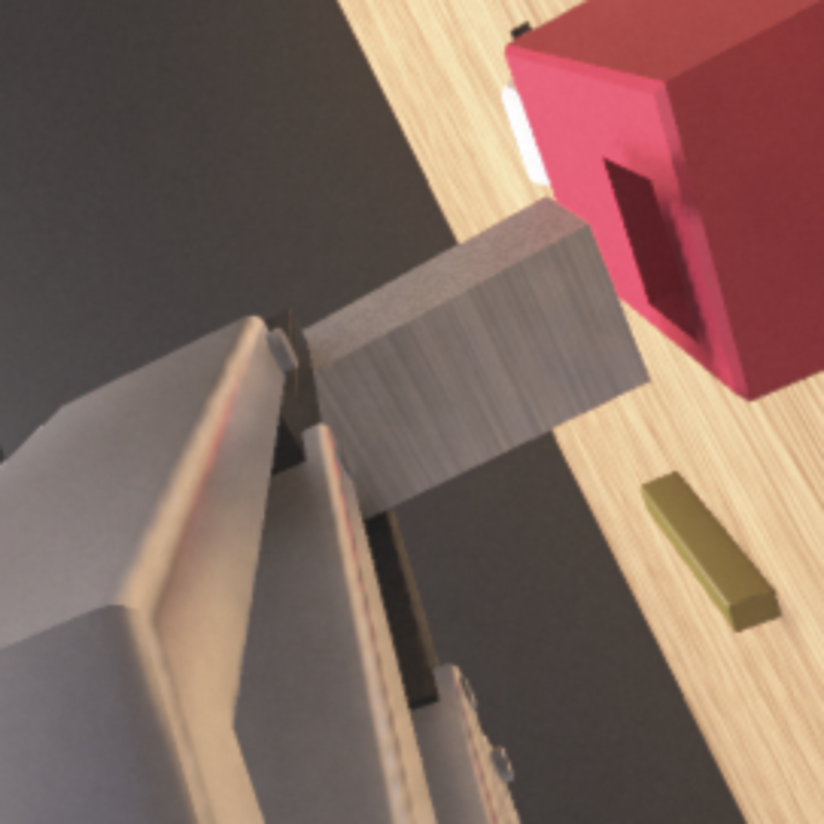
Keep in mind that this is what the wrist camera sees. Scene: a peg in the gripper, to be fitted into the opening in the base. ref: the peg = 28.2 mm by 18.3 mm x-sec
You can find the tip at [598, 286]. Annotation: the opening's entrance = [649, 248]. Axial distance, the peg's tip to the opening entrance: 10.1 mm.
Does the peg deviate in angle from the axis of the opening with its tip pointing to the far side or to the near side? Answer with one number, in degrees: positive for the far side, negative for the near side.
-1

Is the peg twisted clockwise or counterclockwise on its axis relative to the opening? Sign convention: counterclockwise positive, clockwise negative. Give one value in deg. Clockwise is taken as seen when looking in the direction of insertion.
0

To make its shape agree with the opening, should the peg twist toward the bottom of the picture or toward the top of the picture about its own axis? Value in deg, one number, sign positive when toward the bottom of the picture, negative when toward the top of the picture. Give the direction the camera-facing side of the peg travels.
0

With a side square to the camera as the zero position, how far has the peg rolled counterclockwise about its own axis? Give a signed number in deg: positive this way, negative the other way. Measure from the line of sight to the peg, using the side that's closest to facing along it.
-27

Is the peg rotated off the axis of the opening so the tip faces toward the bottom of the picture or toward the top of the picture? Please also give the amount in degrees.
Up, 2°

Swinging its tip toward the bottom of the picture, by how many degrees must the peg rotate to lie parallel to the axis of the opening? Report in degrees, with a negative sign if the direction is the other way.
2

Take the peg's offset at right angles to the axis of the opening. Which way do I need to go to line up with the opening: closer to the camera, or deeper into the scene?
Deeper into the scene.

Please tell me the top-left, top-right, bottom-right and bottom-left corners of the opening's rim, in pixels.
[601, 155], [651, 179], [699, 344], [648, 304]

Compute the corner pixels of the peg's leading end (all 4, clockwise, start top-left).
[546, 195], [589, 223], [651, 380], [605, 337]

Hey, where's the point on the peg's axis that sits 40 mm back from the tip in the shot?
[370, 405]

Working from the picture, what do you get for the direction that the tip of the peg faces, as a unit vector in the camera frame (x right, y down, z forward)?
[0.86, -0.45, -0.23]

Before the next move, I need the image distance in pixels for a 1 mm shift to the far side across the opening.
1.9

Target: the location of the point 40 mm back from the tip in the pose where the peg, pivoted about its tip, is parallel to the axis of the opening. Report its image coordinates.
[366, 396]

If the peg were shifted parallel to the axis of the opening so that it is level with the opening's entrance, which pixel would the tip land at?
[662, 256]

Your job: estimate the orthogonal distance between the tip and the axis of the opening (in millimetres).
4.5 mm
